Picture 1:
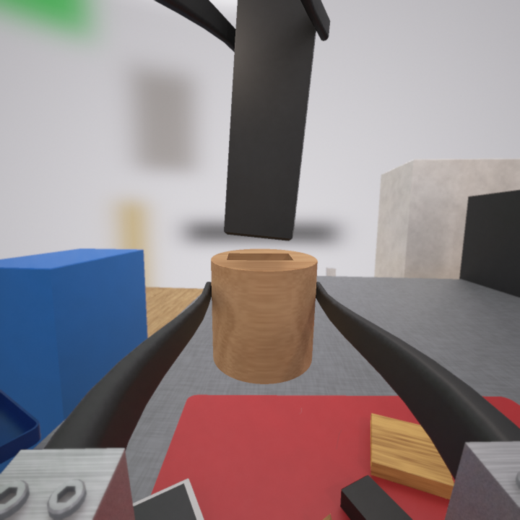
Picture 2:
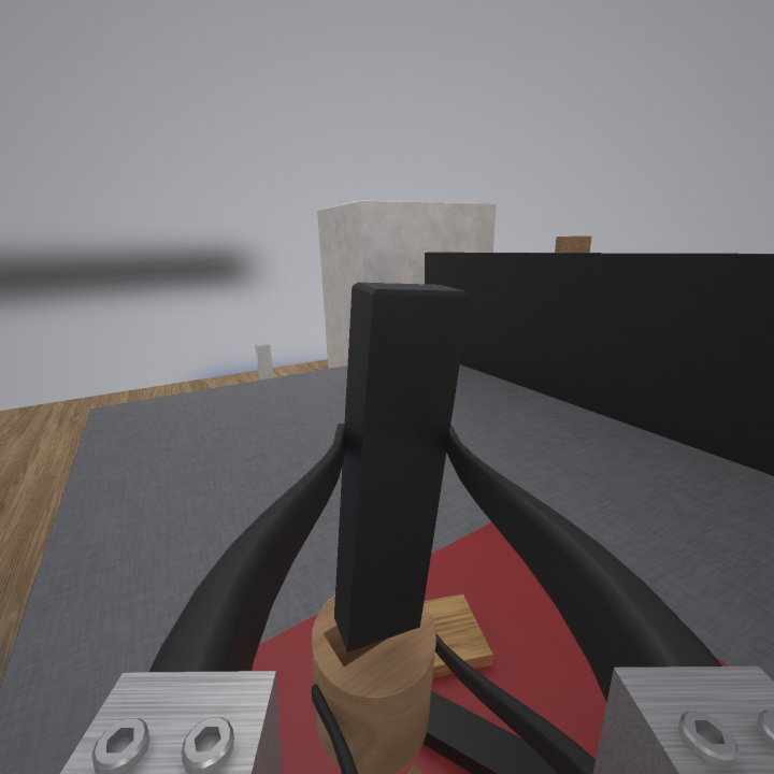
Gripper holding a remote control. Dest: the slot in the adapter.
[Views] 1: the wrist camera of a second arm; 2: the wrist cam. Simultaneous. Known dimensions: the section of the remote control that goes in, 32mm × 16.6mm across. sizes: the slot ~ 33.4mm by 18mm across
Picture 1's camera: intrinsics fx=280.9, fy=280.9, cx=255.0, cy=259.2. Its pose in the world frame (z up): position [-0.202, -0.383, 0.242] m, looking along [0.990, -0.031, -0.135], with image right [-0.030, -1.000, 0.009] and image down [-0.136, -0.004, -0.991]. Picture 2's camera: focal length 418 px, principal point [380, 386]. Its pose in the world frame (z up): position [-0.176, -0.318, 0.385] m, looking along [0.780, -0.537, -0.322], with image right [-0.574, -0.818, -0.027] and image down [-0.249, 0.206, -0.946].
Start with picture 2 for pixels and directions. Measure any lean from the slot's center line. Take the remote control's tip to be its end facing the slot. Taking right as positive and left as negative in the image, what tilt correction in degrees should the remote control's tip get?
4°
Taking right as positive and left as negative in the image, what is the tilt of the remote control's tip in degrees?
-4°
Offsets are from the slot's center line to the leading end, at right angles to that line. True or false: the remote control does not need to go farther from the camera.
False
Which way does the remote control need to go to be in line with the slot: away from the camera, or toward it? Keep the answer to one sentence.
It needs to go away from the camera.
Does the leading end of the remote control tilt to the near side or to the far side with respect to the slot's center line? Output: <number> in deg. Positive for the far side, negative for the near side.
-2
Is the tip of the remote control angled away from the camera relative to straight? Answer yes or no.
no
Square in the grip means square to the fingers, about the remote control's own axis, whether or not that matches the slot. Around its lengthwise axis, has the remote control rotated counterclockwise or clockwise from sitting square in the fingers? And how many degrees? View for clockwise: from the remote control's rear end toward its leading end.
23° counterclockwise
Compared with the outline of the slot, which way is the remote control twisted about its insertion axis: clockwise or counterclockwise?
It's twisted clockwise.
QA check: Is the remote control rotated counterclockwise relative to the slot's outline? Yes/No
No
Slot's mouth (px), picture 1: [259, 256]
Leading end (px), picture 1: [259, 236]
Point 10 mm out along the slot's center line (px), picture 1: [259, 237]
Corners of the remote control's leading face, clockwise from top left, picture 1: [227, 234], [234, 231], [290, 237], [288, 241]
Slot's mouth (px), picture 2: [366, 629]
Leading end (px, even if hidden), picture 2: [376, 624]
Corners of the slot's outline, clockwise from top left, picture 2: [322, 633], [384, 596], [408, 625], [343, 667]
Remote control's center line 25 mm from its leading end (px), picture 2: [381, 578]
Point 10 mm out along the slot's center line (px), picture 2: [366, 612]
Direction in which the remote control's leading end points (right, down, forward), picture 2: [-0.08, 0.94, 0.34]
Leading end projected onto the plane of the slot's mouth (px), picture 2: [376, 644]
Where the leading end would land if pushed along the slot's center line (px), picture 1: [259, 260]
